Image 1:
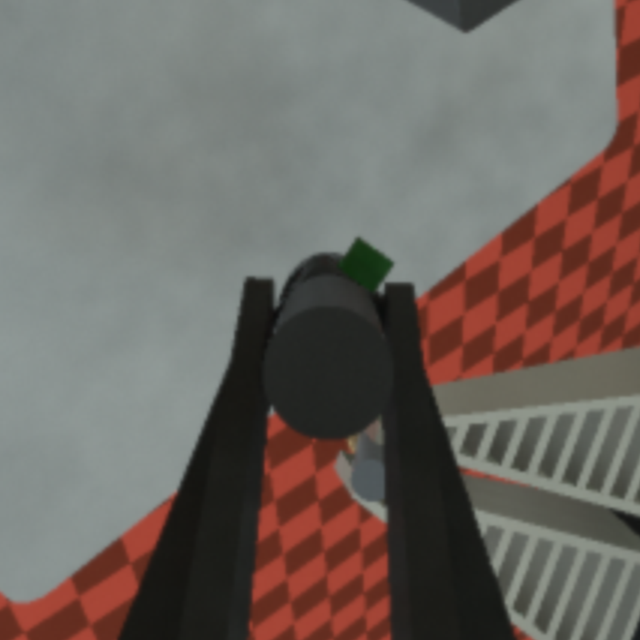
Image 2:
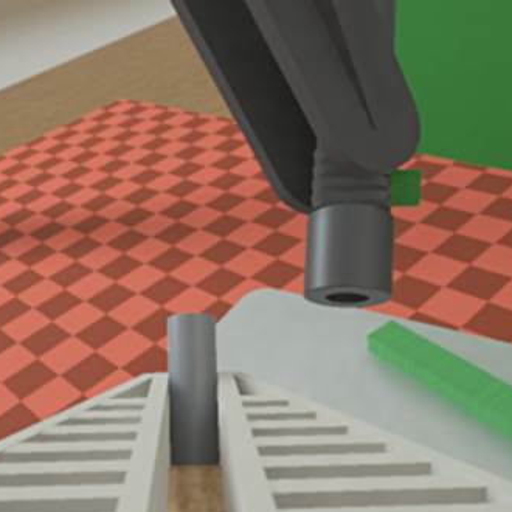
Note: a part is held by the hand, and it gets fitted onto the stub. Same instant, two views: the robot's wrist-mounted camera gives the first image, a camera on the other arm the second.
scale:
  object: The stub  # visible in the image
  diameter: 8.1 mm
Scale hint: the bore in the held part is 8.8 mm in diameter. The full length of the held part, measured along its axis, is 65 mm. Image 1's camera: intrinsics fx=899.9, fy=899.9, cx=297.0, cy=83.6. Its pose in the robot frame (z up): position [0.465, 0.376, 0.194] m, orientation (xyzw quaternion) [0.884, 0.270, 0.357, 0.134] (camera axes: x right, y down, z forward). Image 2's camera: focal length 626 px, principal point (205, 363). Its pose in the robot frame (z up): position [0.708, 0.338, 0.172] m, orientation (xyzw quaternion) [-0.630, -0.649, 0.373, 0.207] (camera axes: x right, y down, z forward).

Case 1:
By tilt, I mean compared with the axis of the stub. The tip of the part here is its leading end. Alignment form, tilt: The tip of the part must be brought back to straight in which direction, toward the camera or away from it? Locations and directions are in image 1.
The tip must be brought back 5° toward the camera.
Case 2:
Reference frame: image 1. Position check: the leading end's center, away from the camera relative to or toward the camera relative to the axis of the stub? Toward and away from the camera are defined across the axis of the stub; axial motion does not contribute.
toward
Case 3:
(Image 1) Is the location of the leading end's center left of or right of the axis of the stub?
left
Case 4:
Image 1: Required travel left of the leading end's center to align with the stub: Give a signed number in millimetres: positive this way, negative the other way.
-15.6
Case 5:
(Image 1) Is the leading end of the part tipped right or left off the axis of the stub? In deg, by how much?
left, 4°
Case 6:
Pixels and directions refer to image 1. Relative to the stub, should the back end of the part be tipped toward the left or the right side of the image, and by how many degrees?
Toward the left side, 4 degrees
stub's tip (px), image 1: (371, 480)
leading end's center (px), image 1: (329, 299)
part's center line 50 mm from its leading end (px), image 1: (328, 348)
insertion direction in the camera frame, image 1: [0.13, 0.04, 0.99]
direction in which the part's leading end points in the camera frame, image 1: [0.04, 0.11, 0.99]
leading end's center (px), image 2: (346, 298)
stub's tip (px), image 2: (191, 319)
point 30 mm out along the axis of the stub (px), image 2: (187, 155)
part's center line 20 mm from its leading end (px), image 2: (351, 203)
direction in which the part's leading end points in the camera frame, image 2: [-0.07, 0.99, -0.13]
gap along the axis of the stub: 9.1 mm
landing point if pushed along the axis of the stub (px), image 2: (350, 341)
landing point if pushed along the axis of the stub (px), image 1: (333, 290)
